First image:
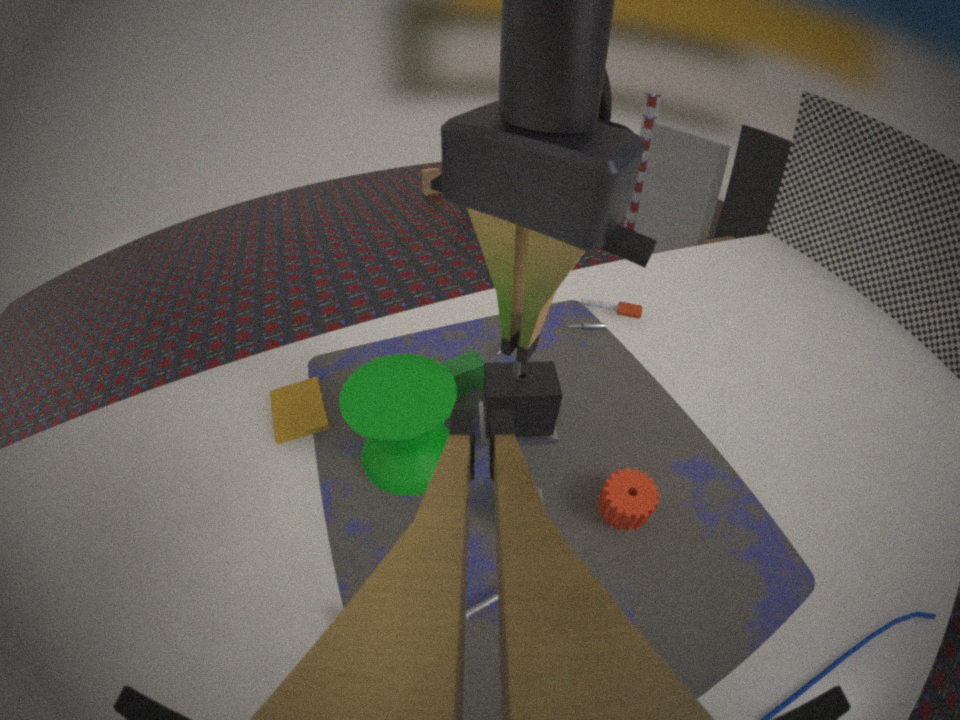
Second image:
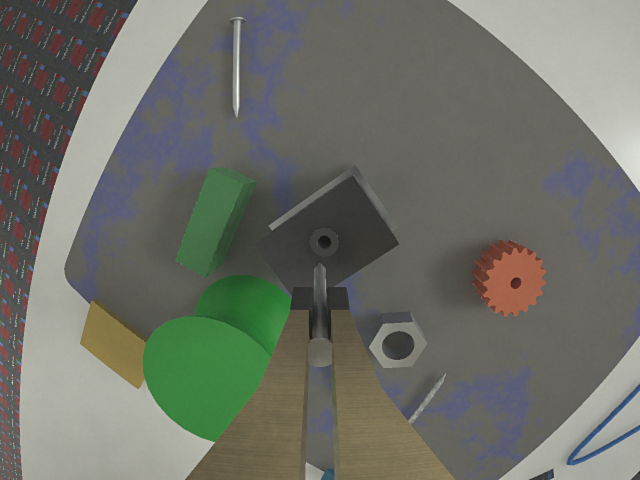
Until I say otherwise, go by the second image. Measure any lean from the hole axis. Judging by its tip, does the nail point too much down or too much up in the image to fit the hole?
up

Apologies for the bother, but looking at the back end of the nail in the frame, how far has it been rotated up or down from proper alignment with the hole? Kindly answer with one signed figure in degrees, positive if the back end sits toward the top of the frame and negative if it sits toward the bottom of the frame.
-9°

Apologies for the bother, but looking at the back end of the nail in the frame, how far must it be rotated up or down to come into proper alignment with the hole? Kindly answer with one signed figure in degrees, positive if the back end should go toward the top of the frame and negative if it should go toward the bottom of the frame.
+9°

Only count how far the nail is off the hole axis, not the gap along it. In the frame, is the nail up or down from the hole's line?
It's down from the line in the frame.

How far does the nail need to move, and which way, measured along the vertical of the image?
9 mm toward the top

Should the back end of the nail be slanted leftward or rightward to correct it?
It should be slanted leftward.

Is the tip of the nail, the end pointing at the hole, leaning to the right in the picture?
No

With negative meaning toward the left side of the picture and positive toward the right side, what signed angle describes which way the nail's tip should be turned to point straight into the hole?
+6°

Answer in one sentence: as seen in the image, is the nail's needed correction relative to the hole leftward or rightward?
Its needed correction is rightward.

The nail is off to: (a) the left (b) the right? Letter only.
a

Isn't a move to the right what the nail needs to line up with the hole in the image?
Yes
